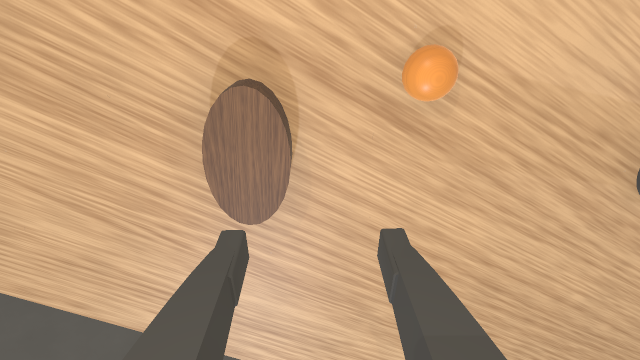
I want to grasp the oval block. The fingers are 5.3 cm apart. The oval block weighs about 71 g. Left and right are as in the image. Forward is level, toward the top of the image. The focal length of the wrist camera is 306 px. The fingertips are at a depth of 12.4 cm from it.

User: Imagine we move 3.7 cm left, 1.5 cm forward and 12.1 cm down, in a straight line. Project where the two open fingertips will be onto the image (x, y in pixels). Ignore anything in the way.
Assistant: (223, 115) and (297, 115)

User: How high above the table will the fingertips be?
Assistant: 0.4 cm

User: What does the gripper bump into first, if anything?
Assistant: The oval block

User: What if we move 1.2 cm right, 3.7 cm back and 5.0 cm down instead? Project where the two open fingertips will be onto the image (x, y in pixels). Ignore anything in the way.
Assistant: (289, 235) and (377, 234)

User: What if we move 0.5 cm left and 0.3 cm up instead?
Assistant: (233, 249) and (367, 248)

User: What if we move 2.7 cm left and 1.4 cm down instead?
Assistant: (191, 224) and (311, 223)

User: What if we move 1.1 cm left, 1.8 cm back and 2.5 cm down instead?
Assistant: (239, 237) and (344, 235)
